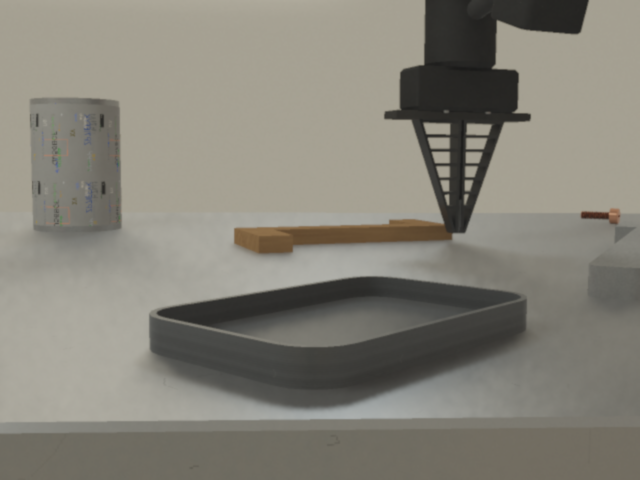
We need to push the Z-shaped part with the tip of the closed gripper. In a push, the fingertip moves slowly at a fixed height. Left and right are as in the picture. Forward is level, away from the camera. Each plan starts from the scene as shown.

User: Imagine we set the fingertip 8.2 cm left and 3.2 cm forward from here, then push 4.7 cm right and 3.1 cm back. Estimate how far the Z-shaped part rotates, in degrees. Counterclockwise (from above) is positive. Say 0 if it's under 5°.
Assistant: -17

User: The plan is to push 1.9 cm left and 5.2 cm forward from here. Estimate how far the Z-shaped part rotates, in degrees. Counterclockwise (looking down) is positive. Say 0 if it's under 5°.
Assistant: 20

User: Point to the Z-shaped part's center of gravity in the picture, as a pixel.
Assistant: (346, 234)

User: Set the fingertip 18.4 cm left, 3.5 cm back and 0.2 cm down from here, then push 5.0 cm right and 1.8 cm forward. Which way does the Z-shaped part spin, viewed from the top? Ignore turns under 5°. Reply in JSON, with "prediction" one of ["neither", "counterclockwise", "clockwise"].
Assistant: {"prediction": "neither"}

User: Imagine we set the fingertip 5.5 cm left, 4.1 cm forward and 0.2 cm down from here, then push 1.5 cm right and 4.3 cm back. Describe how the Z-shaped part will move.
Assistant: It slides, and turns clockwise by about 20° (seen from above).

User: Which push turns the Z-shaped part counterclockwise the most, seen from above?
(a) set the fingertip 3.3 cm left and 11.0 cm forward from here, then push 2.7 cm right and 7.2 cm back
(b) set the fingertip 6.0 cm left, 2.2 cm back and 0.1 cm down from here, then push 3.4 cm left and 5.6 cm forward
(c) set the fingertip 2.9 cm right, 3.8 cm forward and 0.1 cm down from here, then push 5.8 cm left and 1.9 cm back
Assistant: (b)

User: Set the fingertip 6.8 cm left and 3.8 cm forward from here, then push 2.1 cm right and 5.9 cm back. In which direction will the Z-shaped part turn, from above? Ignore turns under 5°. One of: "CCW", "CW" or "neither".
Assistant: CW

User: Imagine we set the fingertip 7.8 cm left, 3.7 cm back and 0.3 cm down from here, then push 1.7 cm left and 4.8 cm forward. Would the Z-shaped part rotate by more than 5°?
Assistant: Yes.

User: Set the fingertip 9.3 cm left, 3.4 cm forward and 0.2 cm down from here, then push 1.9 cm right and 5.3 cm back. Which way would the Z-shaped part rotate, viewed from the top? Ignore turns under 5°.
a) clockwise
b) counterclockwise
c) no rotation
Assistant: c

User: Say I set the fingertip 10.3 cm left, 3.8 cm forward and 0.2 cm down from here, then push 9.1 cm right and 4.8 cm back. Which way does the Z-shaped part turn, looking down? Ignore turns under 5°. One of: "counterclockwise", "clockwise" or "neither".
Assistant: clockwise

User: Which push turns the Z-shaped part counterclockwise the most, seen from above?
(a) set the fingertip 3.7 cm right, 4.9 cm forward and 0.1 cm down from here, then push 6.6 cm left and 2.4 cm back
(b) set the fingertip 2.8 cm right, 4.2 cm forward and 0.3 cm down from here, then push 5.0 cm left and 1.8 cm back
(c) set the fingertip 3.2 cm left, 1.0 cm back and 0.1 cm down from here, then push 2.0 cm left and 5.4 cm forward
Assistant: (c)

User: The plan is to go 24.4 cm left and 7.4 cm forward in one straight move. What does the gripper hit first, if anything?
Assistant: The Z-shaped part

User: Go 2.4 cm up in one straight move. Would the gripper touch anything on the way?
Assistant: No.
